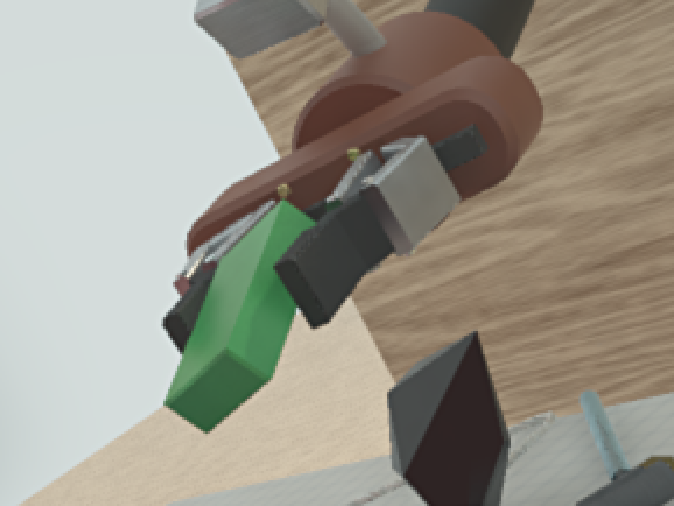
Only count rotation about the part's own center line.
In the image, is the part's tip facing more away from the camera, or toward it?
toward

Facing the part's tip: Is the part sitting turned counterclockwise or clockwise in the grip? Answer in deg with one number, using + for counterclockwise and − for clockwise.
16.4
